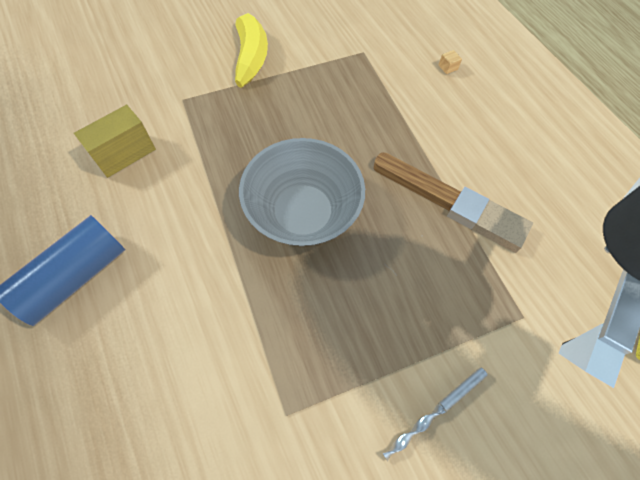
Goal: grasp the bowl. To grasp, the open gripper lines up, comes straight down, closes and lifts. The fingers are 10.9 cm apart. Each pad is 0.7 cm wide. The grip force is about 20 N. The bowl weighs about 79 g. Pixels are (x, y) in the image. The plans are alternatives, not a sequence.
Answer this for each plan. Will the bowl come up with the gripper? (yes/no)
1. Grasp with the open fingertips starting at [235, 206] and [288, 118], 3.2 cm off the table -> no
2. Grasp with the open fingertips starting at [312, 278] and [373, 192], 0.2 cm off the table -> no
